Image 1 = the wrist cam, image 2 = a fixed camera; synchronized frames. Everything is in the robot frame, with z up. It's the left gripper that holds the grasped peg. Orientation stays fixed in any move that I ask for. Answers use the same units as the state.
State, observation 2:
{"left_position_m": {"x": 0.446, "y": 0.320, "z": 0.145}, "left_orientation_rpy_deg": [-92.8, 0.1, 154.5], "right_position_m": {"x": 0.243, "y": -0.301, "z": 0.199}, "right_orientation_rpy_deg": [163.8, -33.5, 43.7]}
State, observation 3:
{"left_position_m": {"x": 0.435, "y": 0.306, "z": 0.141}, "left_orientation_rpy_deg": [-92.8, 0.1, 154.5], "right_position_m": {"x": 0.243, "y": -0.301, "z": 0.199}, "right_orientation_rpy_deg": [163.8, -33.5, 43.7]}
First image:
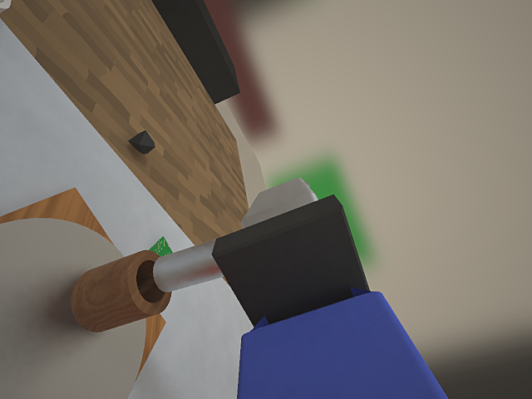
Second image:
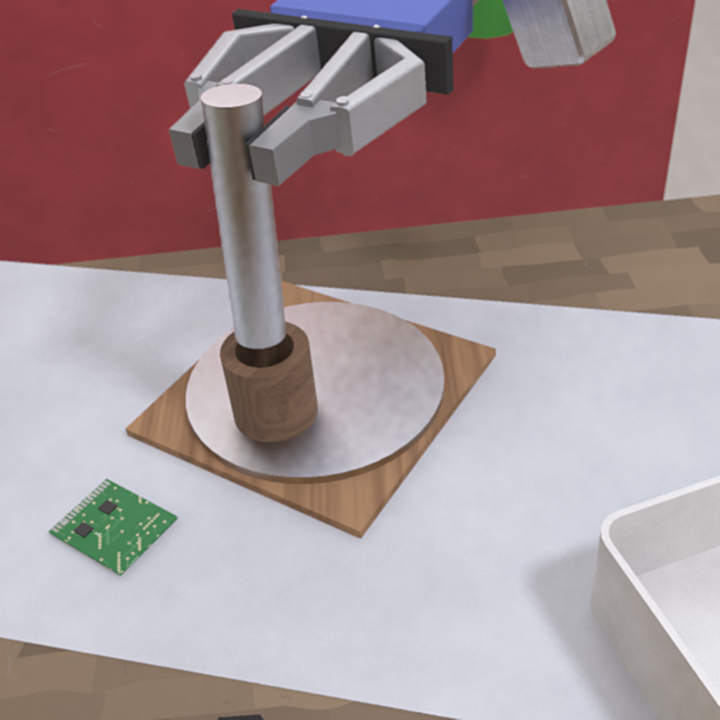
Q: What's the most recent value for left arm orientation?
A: [-92.8, 0.1, 154.5]
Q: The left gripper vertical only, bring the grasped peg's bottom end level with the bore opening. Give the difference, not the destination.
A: {"x": 0.000, "y": 0.000, "z": -0.009}
